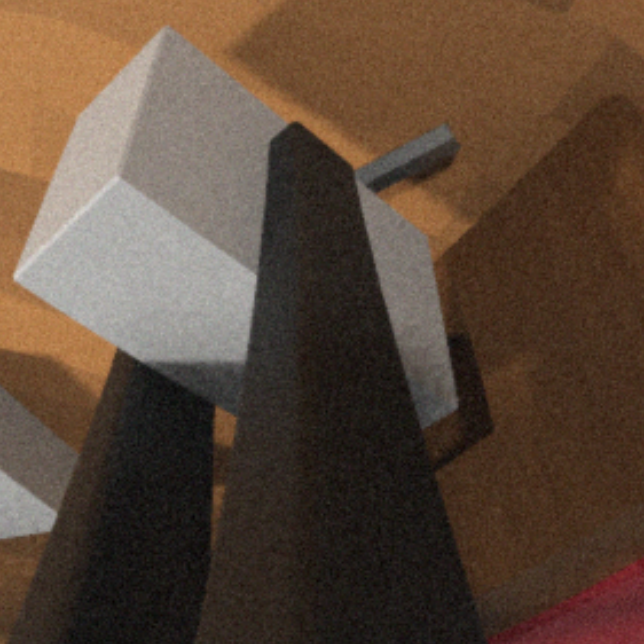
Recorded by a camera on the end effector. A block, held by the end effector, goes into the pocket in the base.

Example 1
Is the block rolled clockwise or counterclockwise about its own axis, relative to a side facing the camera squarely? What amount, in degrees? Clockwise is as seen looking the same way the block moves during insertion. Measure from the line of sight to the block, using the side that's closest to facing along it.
34.9 deg clockwise
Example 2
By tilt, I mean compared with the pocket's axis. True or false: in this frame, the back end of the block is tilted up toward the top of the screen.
True
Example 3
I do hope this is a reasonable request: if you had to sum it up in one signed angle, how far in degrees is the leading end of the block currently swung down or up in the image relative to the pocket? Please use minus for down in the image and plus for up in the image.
-8.8°
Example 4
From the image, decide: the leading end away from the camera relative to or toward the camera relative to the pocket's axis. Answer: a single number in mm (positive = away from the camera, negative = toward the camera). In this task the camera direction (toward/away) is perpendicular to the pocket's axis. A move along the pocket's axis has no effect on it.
-11
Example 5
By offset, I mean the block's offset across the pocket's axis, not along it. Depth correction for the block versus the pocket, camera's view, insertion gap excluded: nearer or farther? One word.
farther
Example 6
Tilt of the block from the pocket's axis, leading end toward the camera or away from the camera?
away
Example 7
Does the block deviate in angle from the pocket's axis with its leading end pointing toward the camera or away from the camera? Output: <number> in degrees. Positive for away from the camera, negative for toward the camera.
+2.6
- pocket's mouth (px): x=428, y=378
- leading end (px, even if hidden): x=389, y=350
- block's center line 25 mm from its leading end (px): x=277, y=273
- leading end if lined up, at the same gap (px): x=351, y=346
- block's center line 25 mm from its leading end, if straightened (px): x=262, y=294
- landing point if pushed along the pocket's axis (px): x=469, y=382
